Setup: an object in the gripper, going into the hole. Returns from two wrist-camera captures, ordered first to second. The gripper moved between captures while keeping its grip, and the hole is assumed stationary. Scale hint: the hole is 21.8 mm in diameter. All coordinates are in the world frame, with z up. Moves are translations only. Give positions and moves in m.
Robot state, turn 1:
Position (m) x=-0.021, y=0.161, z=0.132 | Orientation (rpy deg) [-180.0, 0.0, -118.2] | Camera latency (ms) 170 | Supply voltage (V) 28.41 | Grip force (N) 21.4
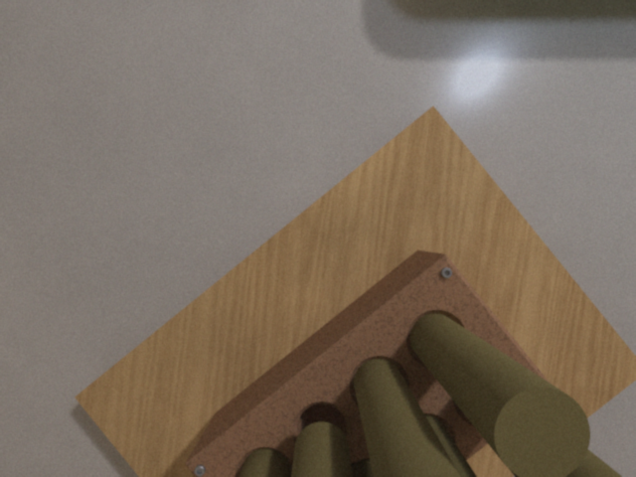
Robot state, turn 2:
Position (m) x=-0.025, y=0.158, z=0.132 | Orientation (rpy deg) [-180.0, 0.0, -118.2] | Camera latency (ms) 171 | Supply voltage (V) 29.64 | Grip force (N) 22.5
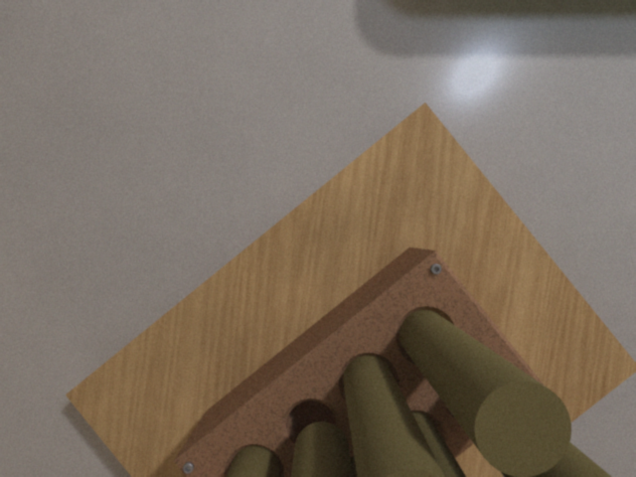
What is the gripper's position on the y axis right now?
0.158 m
